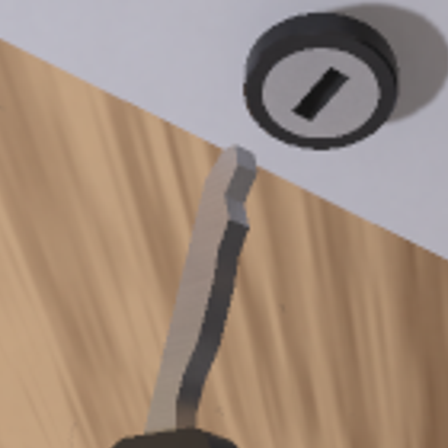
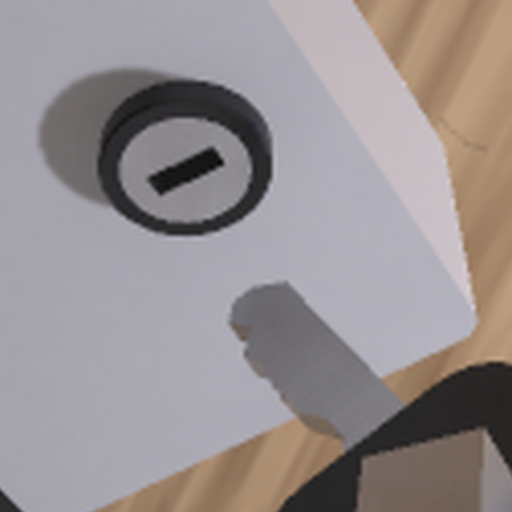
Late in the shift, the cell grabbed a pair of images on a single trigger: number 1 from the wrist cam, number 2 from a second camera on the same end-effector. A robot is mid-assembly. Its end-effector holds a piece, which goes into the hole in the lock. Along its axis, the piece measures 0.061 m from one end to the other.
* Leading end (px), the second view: [249, 303]
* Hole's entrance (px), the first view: [320, 94]
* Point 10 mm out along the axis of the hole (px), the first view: [319, 148]
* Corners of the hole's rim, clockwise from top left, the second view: [145, 178], [212, 145], [226, 164], [159, 196]
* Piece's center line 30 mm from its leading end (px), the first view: [179, 403]
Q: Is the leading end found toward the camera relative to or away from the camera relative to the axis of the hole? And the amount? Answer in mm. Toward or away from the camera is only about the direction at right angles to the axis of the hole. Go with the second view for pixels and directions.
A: Away, 7 mm
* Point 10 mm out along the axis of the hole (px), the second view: [183, 226]
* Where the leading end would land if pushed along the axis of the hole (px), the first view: [245, 73]
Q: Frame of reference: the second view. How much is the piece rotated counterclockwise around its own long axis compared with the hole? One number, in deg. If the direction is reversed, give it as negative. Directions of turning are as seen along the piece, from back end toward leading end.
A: -4
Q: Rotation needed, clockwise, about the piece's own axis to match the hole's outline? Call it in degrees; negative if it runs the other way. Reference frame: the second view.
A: -4
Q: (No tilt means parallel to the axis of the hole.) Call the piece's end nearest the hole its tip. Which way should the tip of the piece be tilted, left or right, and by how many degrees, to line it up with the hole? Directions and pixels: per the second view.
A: Right, 19 degrees
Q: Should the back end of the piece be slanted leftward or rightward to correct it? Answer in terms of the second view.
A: It should be slanted leftward.
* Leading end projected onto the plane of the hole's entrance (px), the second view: [247, 220]
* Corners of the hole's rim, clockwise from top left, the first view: [330, 66], [350, 77], [311, 121], [291, 111]
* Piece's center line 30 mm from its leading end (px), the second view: [361, 429]
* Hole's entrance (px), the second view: [186, 171]
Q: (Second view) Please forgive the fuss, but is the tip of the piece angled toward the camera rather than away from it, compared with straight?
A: No
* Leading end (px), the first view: [238, 151]
